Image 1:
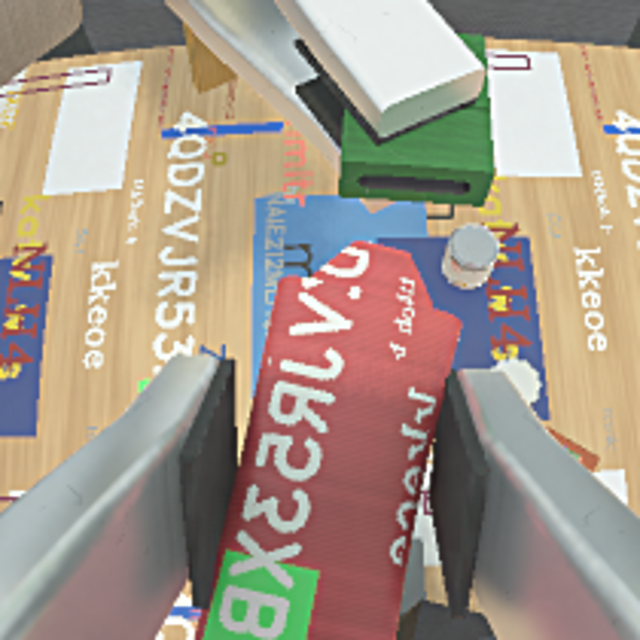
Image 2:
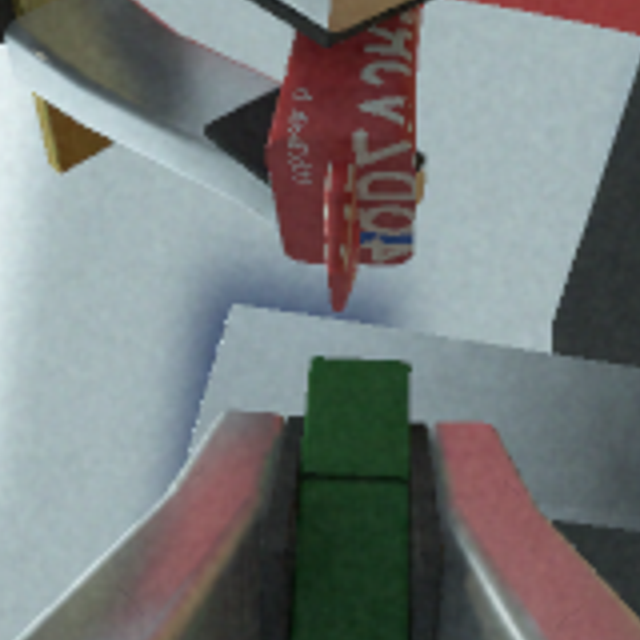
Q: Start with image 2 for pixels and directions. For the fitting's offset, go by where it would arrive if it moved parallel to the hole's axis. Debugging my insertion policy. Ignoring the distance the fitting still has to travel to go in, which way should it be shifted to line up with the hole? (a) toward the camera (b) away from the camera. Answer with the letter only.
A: b
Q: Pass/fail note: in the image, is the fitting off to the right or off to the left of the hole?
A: Off to the left
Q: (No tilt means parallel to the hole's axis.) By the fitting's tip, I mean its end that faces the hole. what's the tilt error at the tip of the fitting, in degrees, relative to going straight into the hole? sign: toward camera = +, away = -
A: -10°
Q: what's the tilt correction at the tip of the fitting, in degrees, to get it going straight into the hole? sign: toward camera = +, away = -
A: +10°
